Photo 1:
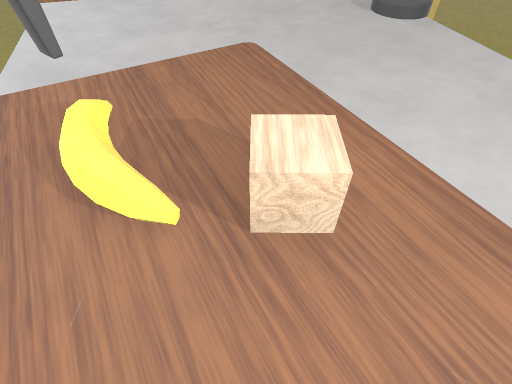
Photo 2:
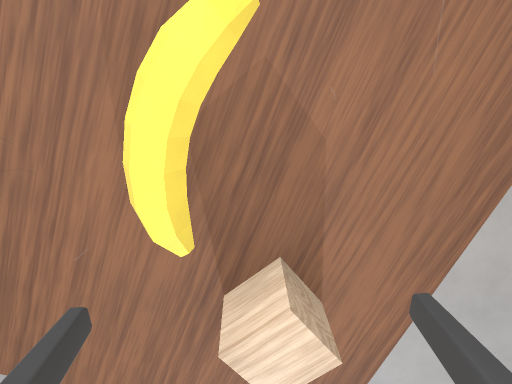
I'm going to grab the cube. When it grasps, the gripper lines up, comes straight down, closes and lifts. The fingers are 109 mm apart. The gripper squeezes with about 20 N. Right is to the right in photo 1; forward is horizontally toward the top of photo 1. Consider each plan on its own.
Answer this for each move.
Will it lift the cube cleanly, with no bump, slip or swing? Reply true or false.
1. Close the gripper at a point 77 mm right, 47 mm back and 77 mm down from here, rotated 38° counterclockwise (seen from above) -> true
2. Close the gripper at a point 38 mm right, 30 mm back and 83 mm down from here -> false
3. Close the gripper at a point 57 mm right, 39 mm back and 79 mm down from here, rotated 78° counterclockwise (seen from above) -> false
